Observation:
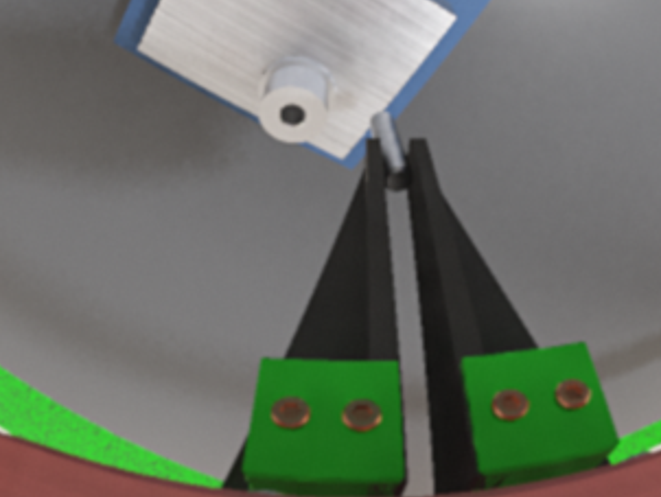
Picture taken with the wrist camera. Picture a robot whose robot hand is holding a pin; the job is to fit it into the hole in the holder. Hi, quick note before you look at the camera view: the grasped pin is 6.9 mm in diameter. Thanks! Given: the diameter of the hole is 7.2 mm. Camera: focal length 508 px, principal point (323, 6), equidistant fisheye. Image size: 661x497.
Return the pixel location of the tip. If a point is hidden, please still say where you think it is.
(381, 121)
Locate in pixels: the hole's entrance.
(292, 115)
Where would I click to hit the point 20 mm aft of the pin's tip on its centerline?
(391, 155)
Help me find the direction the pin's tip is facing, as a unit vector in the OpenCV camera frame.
[-0.02, -0.20, 0.98]
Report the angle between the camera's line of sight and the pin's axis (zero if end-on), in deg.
26
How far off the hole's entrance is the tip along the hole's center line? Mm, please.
0.7 mm
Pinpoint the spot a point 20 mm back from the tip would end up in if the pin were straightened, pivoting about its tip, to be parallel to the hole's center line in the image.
(385, 168)
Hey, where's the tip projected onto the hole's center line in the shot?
(292, 117)
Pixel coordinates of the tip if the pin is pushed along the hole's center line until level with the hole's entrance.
(381, 120)
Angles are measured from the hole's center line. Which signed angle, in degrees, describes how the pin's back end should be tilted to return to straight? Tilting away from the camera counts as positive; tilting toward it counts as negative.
+11°
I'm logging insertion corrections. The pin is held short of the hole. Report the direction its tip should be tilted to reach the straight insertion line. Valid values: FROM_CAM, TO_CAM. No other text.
TO_CAM
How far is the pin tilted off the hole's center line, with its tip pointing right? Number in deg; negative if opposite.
-3
